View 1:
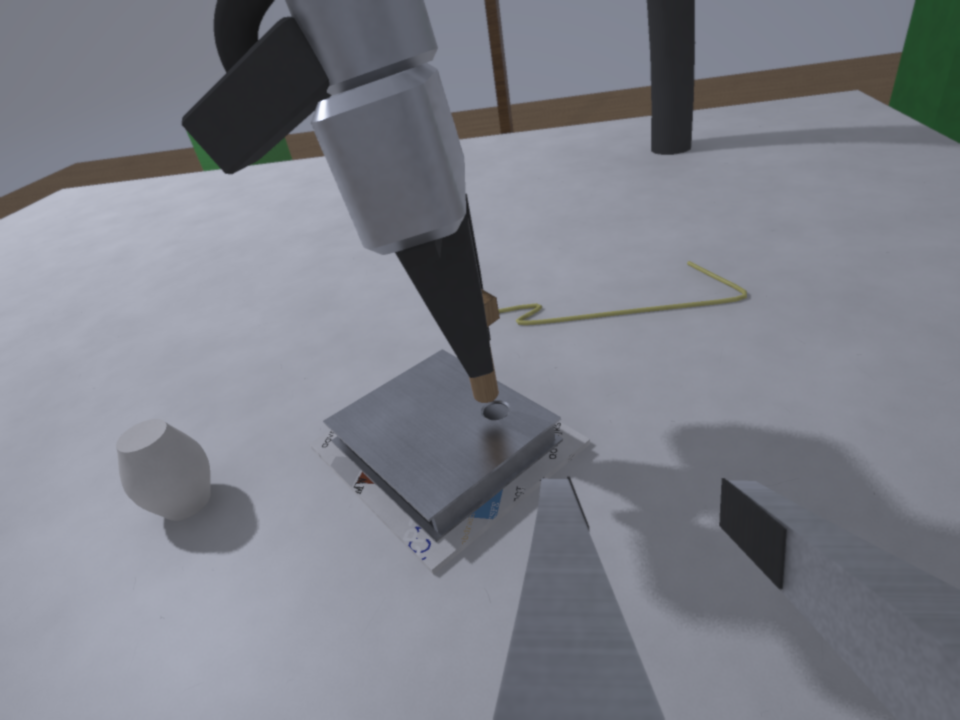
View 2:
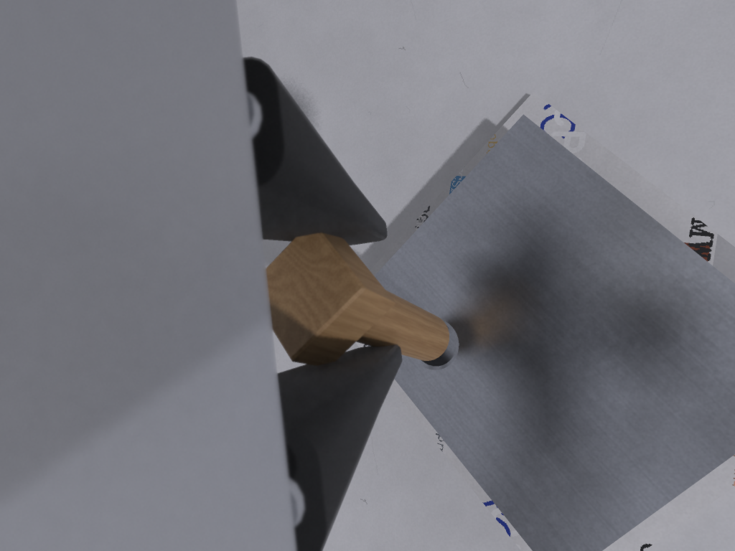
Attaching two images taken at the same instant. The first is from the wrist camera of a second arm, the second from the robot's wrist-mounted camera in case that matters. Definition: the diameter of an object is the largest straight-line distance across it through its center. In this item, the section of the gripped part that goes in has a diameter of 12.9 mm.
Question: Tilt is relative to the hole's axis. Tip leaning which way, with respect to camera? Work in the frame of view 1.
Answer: Away from the camera.
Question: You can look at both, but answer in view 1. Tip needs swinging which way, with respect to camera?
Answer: Toward the camera.
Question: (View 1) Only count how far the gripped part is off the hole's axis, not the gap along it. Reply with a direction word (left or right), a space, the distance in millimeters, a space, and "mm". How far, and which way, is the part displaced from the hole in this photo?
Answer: left 3.2 mm
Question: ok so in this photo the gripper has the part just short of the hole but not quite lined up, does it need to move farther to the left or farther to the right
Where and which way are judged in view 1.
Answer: farther to the right
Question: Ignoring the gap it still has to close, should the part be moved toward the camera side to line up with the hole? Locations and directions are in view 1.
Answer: No
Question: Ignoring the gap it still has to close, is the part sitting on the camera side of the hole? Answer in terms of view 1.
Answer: Yes
